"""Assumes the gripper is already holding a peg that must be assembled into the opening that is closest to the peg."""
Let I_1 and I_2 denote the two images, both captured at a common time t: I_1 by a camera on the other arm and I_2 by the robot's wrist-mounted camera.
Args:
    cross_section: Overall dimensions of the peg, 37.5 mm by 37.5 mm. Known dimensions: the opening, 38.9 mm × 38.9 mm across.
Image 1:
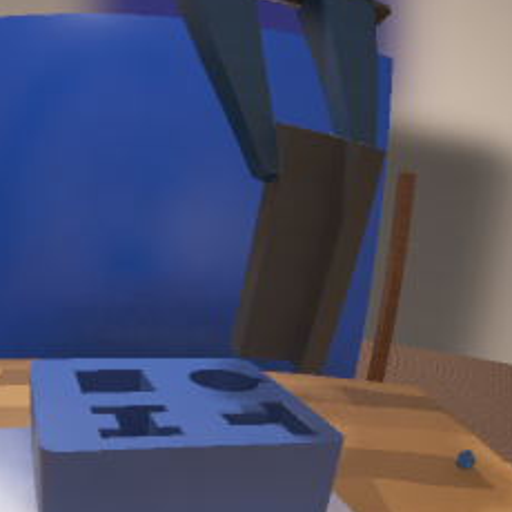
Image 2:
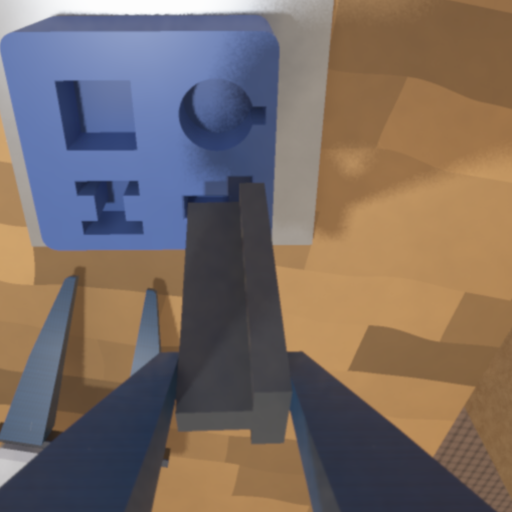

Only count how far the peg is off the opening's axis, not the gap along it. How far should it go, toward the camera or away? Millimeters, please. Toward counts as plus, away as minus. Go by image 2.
-13.2 mm
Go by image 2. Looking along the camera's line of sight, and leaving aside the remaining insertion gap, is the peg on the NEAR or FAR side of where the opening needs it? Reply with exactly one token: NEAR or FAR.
NEAR
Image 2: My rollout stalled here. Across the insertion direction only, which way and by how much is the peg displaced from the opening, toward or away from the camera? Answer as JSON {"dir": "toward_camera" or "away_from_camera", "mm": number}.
{"dir": "toward_camera", "mm": 13.2}
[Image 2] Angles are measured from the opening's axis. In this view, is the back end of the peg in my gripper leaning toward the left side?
No
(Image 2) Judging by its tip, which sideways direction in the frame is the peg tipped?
Left
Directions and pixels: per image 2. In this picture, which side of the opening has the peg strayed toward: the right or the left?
It has strayed toward the right.
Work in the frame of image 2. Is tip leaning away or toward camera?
toward
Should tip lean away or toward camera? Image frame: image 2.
away
